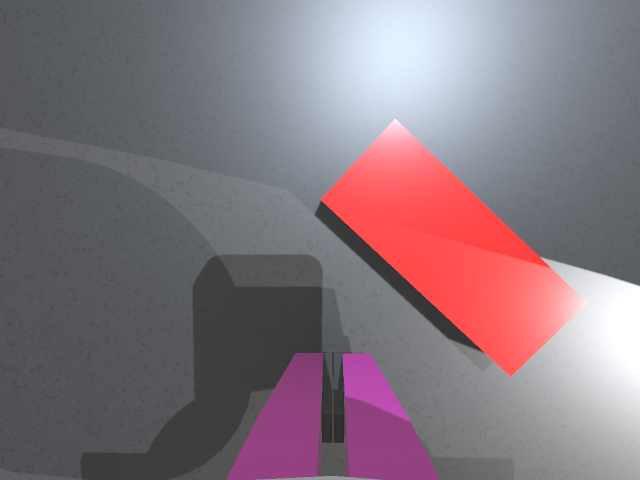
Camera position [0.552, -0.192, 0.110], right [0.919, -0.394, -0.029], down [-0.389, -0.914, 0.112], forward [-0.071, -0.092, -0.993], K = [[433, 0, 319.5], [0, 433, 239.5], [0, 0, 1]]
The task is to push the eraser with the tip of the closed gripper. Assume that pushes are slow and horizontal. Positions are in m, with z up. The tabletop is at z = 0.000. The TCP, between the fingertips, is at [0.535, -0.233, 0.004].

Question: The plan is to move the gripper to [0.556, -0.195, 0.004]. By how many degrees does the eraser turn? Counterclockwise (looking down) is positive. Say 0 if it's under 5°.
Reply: -24

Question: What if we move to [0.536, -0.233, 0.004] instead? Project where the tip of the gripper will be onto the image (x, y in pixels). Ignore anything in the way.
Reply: [338, 364]
